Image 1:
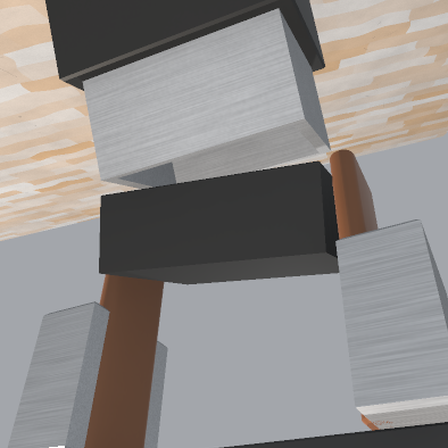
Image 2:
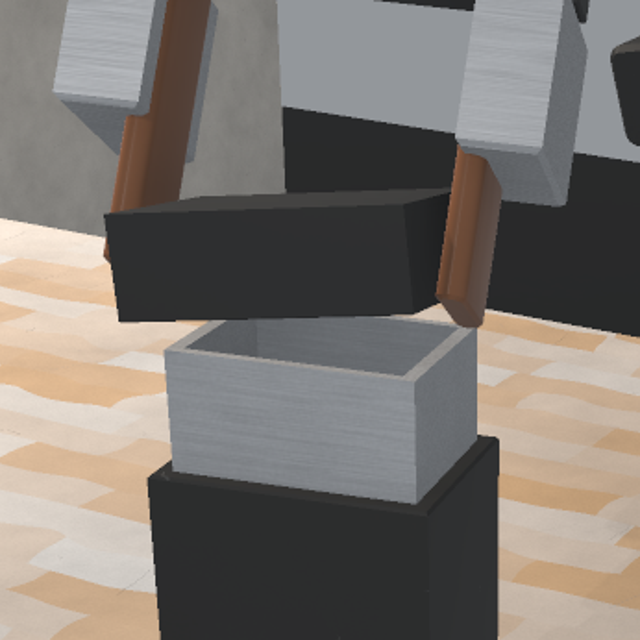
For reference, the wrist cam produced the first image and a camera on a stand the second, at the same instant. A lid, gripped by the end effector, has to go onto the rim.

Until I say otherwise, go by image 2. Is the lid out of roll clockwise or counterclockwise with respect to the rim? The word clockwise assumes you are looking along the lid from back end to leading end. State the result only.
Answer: Counterclockwise
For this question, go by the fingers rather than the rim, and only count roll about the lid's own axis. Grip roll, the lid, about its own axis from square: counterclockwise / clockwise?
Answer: Clockwise
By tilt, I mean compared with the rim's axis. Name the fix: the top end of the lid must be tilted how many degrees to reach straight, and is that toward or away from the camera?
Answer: 10 degrees toward the camera
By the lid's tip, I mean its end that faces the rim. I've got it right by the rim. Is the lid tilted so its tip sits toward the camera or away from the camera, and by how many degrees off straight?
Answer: Tip toward the camera, 10°
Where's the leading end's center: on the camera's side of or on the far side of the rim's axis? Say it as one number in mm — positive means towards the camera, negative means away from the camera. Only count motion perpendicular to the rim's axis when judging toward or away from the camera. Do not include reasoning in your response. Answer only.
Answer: 5.8
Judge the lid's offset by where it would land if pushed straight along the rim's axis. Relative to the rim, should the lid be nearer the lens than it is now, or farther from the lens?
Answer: Farther
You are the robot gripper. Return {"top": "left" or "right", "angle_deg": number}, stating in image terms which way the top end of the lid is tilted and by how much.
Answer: {"top": "left", "angle_deg": 4}
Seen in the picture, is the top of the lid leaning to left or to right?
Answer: left
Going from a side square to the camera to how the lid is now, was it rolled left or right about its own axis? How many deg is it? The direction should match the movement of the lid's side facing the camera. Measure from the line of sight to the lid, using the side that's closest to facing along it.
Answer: Left, 20 deg
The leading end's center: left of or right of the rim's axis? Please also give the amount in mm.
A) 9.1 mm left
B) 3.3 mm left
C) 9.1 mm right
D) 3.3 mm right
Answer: B
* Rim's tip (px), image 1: (226, 164)
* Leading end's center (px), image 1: (238, 199)
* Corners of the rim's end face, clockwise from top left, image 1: (100, 180), (304, 118), (331, 151), (172, 195)
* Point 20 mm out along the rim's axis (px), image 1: (242, 243)
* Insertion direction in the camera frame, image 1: [-0.21, -0.97, 0.11]
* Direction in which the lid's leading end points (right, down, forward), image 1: [-0.04, -0.98, 0.20]
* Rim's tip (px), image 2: (325, 337)
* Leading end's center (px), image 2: (306, 304)
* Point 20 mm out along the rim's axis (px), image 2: (322, 233)
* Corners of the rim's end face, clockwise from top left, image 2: (163, 349), (246, 297), (477, 325), (414, 381)
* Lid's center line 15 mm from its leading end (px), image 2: (297, 221)
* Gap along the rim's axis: 8.2 mm
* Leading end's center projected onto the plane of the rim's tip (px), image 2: (308, 346)
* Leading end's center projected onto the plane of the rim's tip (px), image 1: (231, 169)
